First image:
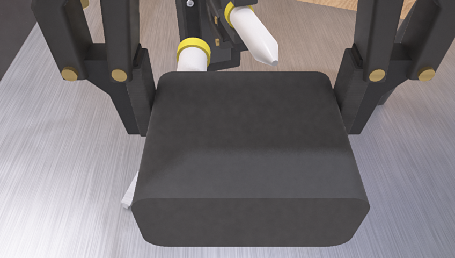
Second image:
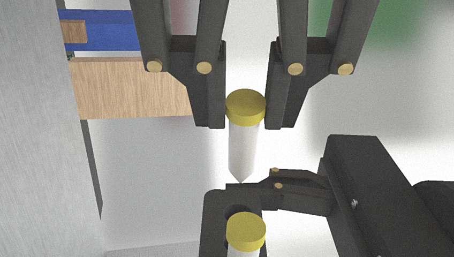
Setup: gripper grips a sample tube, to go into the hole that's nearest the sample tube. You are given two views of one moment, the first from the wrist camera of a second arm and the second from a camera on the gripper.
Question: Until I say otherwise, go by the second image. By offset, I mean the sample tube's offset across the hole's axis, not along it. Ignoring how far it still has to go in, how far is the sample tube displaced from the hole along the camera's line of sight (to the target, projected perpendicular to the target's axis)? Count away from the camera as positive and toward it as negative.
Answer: +0.7 mm

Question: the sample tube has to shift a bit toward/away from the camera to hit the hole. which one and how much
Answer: toward, 0.7 mm

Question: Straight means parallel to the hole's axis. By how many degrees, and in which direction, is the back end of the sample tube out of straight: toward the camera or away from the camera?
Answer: 17°, toward the camera

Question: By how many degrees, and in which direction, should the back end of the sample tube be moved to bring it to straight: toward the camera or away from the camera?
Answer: 17°, away from the camera

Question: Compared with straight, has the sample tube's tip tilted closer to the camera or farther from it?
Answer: Farther from the camera.
